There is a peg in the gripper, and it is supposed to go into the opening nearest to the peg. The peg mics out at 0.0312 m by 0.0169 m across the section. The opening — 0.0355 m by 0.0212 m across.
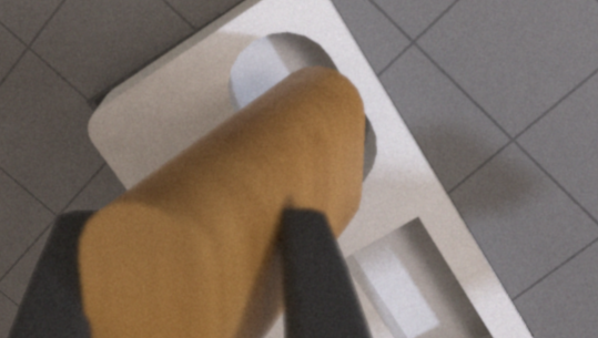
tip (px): (317, 152)
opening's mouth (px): (303, 119)
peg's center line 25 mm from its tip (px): (268, 201)
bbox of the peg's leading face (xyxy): [273, 66, 364, 231]
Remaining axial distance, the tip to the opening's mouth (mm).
Hard to tell when looking along the axis: about 0 to 17 mm. A side view would help.
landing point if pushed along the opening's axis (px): (314, 130)
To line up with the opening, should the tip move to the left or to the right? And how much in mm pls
left, 1.8 mm
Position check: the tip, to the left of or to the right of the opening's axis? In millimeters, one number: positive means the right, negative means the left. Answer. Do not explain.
1.8
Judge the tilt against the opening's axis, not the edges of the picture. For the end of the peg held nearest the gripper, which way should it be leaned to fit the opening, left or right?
right
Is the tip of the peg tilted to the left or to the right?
The tip is tilted to the right.
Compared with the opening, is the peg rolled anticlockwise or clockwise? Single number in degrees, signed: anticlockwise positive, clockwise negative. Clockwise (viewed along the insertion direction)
-33
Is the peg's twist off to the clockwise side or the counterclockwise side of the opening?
clockwise
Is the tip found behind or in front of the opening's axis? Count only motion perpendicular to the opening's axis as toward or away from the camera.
behind
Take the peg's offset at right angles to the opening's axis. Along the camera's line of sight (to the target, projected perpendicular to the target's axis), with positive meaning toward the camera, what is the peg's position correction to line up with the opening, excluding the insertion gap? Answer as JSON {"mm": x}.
{"mm": 2.7}
